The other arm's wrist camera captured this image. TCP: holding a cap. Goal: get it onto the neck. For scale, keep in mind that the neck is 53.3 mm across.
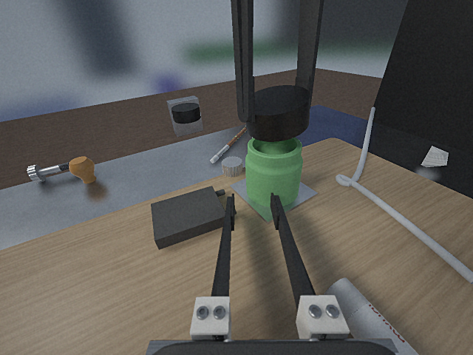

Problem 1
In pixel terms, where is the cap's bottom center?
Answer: [277, 124]
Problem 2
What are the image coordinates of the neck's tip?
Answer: [274, 143]
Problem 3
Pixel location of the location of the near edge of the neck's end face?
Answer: [273, 156]
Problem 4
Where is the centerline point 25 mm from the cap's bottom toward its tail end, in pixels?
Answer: [274, 99]
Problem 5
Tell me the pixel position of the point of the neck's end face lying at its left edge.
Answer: [248, 142]
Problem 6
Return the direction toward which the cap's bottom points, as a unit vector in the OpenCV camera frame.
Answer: [0.21, 0.72, 0.67]
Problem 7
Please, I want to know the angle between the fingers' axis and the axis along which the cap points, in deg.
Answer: 22 degrees
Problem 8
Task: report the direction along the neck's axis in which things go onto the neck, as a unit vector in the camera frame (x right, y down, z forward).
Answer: [0.06, 0.80, 0.59]
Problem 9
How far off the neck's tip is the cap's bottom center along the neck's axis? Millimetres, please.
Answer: 16.9 mm
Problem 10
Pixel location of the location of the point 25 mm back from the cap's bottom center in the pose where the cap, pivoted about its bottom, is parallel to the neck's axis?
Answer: [278, 97]
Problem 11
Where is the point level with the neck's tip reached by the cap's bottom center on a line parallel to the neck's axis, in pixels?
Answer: [276, 140]
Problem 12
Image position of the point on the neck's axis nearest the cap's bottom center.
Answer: [275, 127]
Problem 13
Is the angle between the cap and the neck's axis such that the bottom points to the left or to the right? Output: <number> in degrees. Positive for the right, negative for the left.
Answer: 7
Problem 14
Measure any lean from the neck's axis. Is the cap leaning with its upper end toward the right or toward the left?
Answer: Its upper end is leaning toward the left.
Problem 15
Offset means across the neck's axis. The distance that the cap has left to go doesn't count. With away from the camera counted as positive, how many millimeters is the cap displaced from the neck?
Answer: 7.1 mm
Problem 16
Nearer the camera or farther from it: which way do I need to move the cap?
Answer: Nearer the camera.
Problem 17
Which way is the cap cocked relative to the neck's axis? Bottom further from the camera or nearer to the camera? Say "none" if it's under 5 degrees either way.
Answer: Further
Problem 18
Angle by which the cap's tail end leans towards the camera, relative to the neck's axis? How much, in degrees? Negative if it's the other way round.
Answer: 8
